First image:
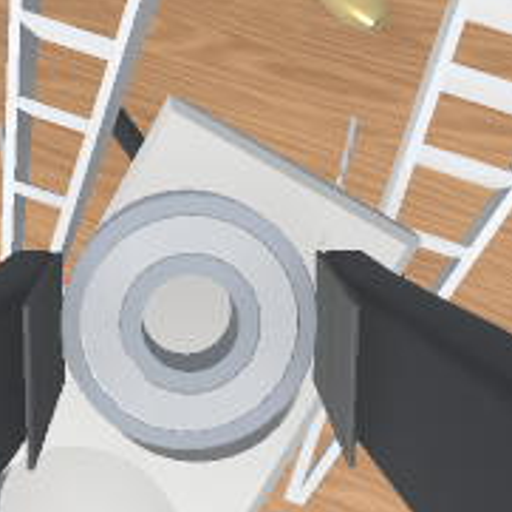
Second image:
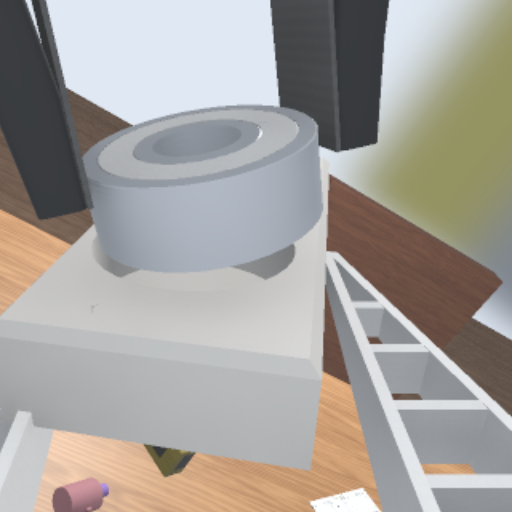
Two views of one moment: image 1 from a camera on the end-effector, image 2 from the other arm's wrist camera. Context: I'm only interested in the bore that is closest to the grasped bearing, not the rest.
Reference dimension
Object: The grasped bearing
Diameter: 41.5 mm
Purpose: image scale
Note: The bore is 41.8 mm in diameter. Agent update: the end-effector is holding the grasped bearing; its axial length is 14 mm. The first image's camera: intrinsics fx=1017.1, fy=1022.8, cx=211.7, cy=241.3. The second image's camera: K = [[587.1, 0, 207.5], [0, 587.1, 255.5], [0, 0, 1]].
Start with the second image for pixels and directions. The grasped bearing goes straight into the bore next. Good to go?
No. Tilt the grasped bearing's tail end 10° to the right and 4° further from the camera, pivoting on its leading end. Shift the grasped bearing 3 mm to the left and 9 mm further from the camera. Then guide it straight in.

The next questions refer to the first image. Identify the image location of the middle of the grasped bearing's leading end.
[186, 308]

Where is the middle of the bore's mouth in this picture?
[193, 352]

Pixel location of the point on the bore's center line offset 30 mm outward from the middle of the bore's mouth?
[167, 394]

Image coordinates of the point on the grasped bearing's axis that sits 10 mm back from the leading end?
[189, 319]

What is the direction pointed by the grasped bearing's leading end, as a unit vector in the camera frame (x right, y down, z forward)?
[-0.07, -0.10, 0.99]

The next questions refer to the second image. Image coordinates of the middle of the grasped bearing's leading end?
[209, 214]

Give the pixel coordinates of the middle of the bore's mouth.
[193, 243]

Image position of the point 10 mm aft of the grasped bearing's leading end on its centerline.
[200, 163]

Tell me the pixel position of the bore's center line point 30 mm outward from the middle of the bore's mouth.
[196, 95]

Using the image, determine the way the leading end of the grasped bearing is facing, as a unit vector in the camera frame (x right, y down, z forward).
[0.16, 0.87, 0.47]

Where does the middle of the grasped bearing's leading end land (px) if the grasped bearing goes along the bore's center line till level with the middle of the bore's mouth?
[208, 263]

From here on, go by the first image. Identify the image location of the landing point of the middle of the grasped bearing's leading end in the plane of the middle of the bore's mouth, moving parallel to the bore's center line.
[193, 299]
